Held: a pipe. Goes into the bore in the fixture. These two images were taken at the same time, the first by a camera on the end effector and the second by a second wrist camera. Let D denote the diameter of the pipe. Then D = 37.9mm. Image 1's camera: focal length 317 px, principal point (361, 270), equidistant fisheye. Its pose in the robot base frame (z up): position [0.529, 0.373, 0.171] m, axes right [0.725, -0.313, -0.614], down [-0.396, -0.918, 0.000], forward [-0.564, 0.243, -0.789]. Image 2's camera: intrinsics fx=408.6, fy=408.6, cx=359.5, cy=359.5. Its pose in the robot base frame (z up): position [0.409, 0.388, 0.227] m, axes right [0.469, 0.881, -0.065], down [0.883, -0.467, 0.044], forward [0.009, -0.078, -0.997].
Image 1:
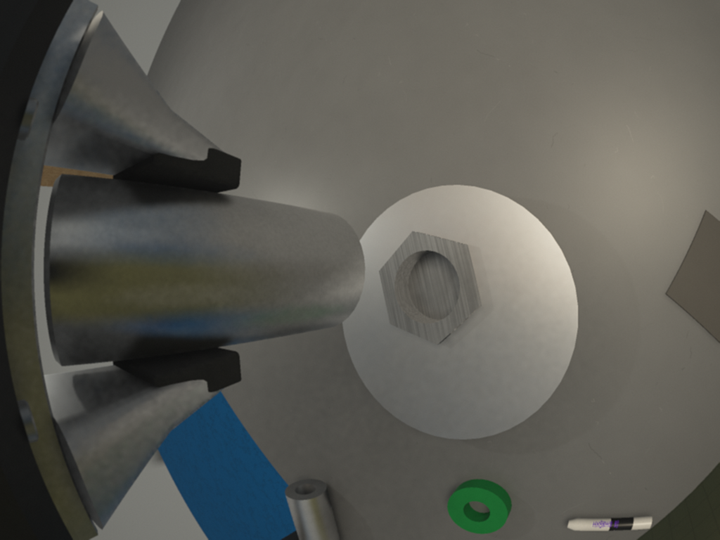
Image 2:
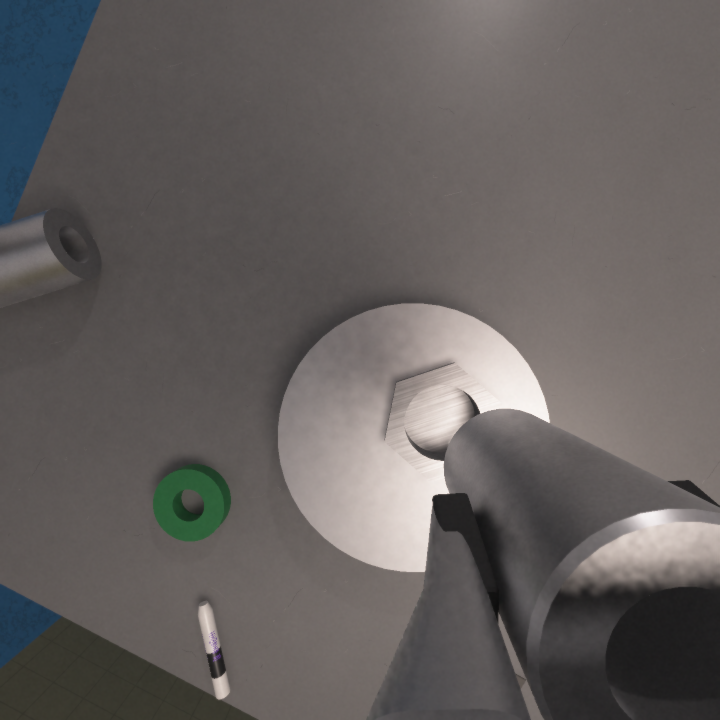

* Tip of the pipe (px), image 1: (318, 270)
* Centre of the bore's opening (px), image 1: (425, 287)
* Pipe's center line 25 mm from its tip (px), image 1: (253, 270)
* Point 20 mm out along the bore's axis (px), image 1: (406, 289)
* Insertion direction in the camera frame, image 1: [0.61, 0.00, 0.79]
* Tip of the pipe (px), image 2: (505, 468)
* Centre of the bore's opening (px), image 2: (442, 423)
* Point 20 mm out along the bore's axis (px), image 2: (448, 431)
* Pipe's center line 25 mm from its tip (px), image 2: (534, 499)
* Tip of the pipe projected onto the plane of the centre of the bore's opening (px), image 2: (460, 421)
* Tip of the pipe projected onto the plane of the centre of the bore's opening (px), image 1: (425, 270)

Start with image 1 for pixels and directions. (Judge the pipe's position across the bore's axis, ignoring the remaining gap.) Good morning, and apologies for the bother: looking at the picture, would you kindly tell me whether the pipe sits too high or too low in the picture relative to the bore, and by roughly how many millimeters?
Too high, by 8.8 mm

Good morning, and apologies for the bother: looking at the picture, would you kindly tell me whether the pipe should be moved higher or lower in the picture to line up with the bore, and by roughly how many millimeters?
Lower, by 8.8 mm

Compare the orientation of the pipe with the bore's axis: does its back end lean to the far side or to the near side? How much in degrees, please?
0°

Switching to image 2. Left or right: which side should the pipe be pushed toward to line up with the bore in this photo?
left
